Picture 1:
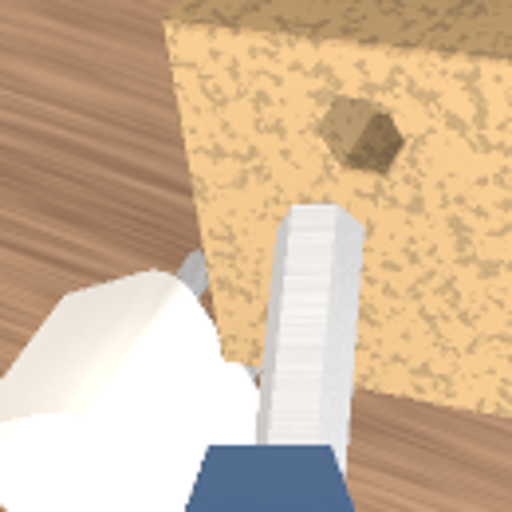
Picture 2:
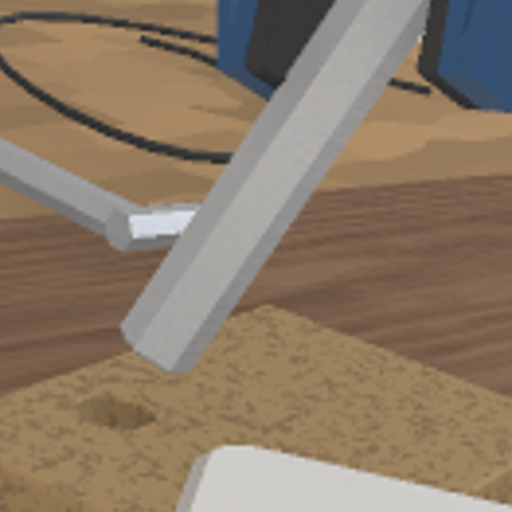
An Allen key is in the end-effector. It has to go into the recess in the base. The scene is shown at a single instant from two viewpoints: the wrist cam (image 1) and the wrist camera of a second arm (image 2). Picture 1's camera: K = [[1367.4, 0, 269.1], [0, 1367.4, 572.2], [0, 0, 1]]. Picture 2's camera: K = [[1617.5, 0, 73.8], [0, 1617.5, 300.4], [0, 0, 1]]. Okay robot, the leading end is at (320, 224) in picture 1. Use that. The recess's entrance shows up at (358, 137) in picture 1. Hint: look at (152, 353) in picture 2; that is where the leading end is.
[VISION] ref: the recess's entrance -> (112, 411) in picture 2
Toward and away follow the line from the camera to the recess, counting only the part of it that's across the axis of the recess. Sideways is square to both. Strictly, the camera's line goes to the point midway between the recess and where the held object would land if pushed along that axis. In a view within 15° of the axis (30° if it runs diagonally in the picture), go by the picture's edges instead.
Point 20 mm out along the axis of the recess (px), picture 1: (287, 254)
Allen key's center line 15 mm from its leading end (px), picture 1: (308, 350)
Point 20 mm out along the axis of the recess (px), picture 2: (141, 246)
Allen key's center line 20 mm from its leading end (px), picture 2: (252, 204)
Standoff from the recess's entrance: 9 mm
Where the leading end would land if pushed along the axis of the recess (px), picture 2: (138, 428)
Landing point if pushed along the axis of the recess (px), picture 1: (351, 173)
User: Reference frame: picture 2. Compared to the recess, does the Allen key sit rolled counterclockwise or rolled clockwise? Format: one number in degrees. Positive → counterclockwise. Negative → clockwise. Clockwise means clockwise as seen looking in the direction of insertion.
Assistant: 0
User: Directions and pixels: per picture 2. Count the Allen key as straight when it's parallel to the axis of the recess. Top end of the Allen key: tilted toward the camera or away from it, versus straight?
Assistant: Away
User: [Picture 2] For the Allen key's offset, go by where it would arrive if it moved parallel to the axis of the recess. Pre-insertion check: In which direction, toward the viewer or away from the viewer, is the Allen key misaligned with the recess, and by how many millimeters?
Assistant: Toward the viewer, 3 mm
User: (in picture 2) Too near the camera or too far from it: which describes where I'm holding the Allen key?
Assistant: Too near the camera.
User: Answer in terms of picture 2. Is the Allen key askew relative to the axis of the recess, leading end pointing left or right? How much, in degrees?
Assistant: 23 degrees left
